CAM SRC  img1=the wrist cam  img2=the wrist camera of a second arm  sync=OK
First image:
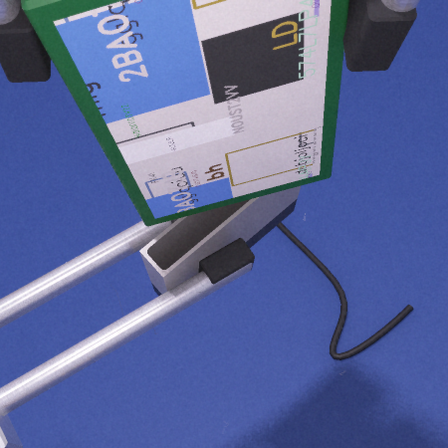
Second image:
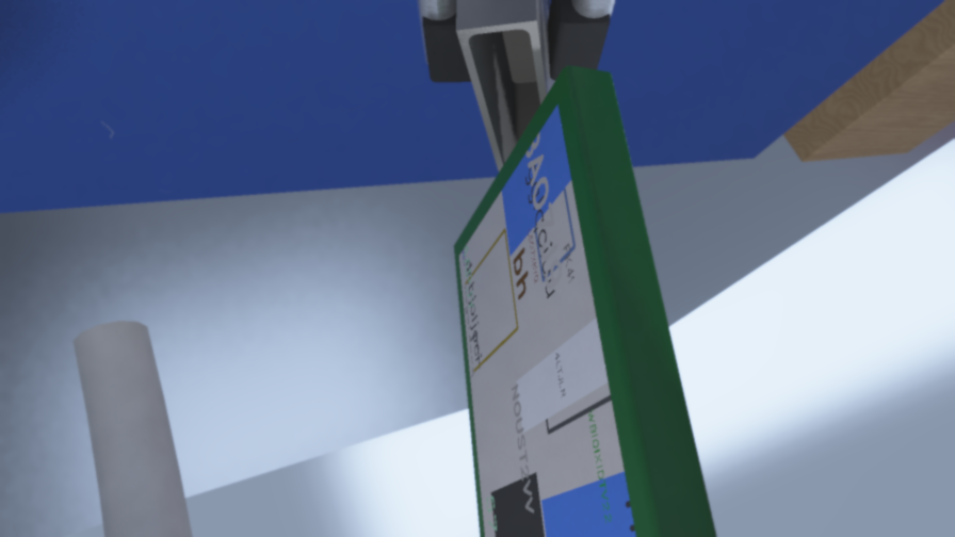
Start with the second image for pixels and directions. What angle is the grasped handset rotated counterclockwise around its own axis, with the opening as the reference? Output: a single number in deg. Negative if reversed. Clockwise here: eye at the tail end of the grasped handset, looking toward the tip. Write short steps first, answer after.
Across its tip, its midline runs from (502, 170) to (532, 173)
Matched to the opening, that would run from (501, 175) to (533, 169)
So it's rolled about 28° clockwise
=> -28
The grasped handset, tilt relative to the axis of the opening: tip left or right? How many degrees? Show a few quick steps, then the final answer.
Tip at (517, 172)
50 mm back along its center line: (556, 450)
If it were straight, that would be at (524, 455)
The difference has a component of 32.2 px right
At about 6.53 px/mm, that's 32.2 / 6.53 = 4.9 mm
Its tail end leans asin(4.9 / 50) = 6° that way, so its tip points left
=> Left, 6°
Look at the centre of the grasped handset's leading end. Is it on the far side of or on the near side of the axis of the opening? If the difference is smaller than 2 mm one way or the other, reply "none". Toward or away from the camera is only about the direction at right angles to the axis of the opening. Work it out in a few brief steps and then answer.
The second image: tip at (517, 172), opening at (521, 140)
The first image: tip at (234, 192), opening at (226, 201)
Let g be the gap along the axis, d the offset away from the second image's camera, and s the offset to the right in the second image
s ≈ -0.8 mm
In the second image it looks 5.7 mm out along the axis: 0.85 g + 0.52 d = 5.7
In the first image it looks 2.5 mm across the axis (right is positive): 0.8 d - 0.61 s = 2.5
Solving: g = 5.2 mm, d = 2.5 mm
=> Far side
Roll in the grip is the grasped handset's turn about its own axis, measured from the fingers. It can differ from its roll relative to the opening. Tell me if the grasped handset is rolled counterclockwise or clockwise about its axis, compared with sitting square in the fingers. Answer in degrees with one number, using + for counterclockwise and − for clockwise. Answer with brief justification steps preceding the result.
Across its tip, its midline runs from (502, 170) to (532, 173)
Square in the fingers, that would run from (503, 169) to (531, 175)
So it's rolled about 10° counterclockwise
=> 10
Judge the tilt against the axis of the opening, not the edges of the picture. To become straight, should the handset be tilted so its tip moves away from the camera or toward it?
It should be tilted so its tip moves toward the camera.
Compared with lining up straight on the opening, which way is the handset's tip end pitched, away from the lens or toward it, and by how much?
Away from the lens, 4°
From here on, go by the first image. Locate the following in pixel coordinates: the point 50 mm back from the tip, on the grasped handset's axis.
(214, 97)
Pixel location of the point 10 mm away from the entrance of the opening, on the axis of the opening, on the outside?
(226, 188)
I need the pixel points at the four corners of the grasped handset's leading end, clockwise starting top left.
(145, 207), (322, 159), (327, 176), (148, 224)
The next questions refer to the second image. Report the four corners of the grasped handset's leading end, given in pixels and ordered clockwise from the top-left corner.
(567, 64), (604, 71), (483, 243), (457, 241)
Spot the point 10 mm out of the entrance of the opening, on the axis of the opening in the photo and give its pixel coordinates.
(522, 189)
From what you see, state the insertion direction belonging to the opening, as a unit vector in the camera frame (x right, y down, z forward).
[0.00, -0.94, 0.35]
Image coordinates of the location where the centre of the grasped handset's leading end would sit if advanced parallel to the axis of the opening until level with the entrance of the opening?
(516, 147)
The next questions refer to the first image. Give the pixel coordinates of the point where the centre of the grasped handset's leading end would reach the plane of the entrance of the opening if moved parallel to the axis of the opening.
(234, 199)
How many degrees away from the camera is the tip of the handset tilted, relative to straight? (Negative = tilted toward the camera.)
-2°
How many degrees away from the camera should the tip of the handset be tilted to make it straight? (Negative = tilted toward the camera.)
2°
